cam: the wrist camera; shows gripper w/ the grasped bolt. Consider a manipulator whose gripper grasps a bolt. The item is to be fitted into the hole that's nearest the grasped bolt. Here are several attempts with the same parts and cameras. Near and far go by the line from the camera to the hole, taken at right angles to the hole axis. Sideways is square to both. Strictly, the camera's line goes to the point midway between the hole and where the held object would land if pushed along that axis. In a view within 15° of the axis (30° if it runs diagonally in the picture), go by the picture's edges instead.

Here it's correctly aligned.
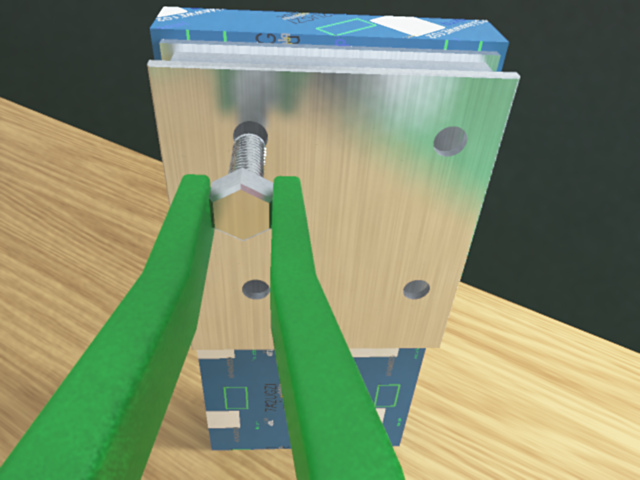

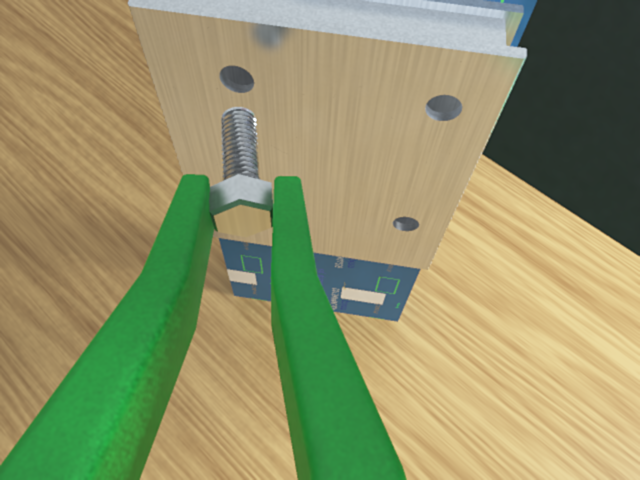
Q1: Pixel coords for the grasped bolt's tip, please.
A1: (238, 118)

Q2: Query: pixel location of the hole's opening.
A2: (236, 79)

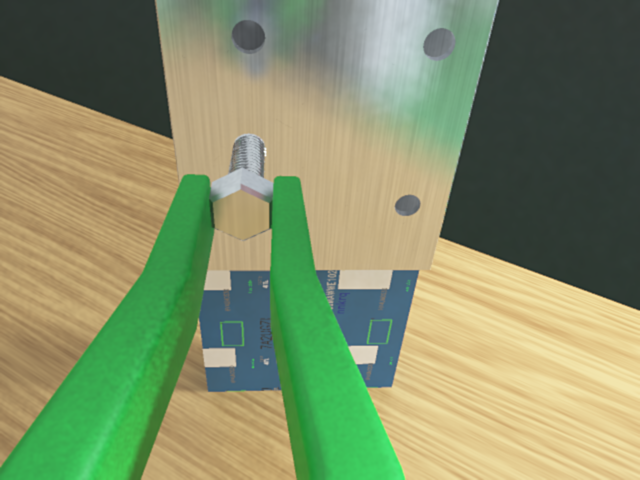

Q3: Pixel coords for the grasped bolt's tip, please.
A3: (249, 147)

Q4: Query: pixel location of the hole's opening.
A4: (248, 37)

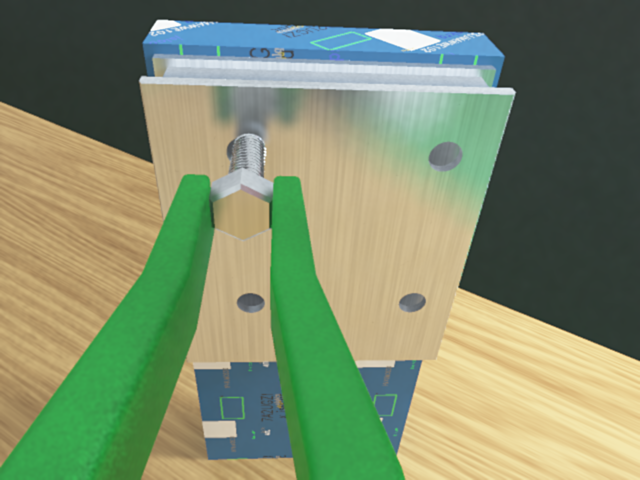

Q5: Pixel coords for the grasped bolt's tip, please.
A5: (249, 147)

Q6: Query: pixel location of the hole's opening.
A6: (244, 152)

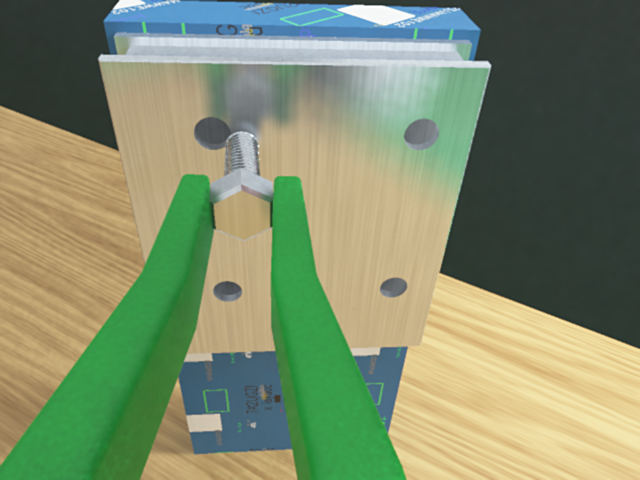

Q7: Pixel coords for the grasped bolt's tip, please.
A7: (242, 145)

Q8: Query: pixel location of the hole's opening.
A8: (212, 133)

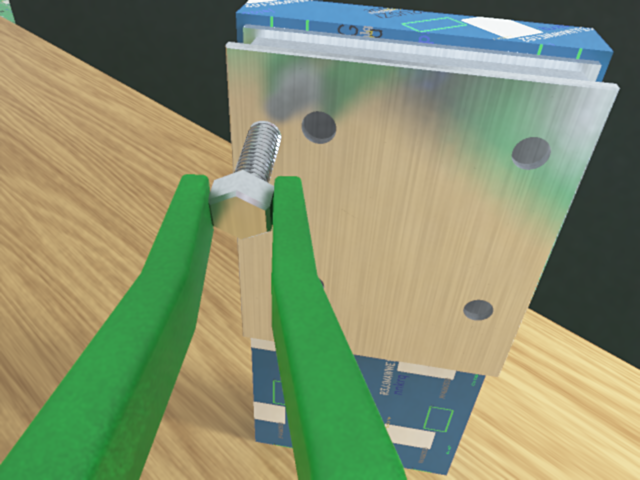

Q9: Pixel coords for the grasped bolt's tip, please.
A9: (265, 133)

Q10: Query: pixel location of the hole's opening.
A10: (318, 127)

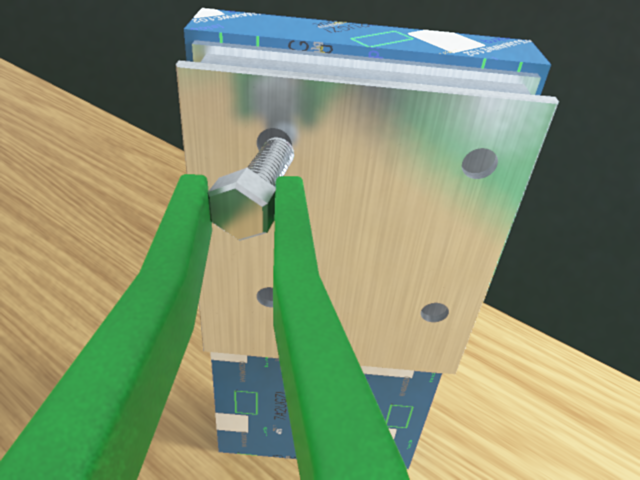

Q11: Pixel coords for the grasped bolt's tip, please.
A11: (278, 151)

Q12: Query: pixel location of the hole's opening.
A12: (274, 144)
